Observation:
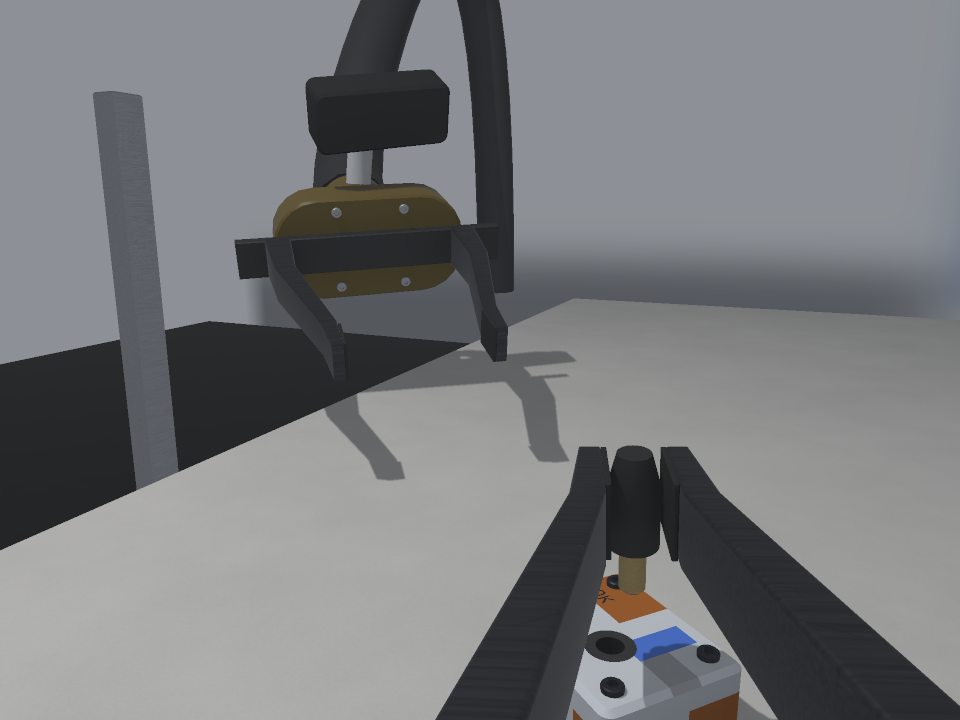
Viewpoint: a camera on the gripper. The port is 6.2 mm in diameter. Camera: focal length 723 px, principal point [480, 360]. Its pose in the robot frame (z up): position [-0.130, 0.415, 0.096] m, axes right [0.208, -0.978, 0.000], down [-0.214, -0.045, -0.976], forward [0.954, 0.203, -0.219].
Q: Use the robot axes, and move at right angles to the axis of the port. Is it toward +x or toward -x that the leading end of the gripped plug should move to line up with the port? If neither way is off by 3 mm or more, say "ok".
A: ok

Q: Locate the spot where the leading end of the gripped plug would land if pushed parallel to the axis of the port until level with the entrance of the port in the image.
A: [628, 651]

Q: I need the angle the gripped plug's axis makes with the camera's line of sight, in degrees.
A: 54 degrees

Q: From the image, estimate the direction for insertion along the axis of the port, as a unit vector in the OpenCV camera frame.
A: [0.00, 0.98, 0.22]

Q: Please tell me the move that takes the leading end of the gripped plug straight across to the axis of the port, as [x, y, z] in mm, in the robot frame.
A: [1.2, 3.9, 0.0]

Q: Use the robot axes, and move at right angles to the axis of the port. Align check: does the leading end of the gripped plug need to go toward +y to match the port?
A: Yes

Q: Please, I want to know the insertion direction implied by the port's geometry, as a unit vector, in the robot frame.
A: [0.00, 0.00, -1.00]

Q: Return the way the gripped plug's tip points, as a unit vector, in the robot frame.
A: [0.12, -0.03, -0.99]

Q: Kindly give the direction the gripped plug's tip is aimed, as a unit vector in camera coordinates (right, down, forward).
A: [0.05, 0.94, 0.32]

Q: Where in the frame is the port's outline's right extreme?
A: [624, 647]

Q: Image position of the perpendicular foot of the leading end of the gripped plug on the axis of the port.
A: [612, 584]

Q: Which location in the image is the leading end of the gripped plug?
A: [631, 589]

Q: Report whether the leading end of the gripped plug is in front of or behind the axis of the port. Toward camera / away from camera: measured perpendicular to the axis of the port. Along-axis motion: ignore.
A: In front

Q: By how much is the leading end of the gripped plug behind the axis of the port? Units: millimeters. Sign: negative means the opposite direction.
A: -1.2

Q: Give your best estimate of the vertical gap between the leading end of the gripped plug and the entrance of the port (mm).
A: 14.5 mm

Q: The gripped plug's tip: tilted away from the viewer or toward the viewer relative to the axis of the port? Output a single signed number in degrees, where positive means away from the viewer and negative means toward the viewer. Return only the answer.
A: 7

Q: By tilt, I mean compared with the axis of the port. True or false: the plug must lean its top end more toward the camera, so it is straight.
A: False

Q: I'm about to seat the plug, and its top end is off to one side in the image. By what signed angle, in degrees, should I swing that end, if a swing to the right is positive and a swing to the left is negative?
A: 2°

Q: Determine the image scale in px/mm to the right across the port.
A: 4.8

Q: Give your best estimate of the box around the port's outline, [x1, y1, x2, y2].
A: [595, 637, 624, 654]
